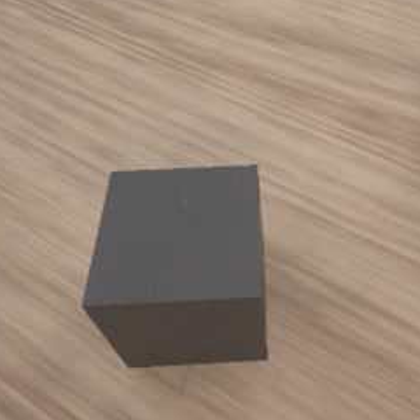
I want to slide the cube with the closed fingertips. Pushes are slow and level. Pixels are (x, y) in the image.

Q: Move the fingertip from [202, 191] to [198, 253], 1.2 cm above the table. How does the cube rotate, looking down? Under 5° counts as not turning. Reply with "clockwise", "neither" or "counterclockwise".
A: neither
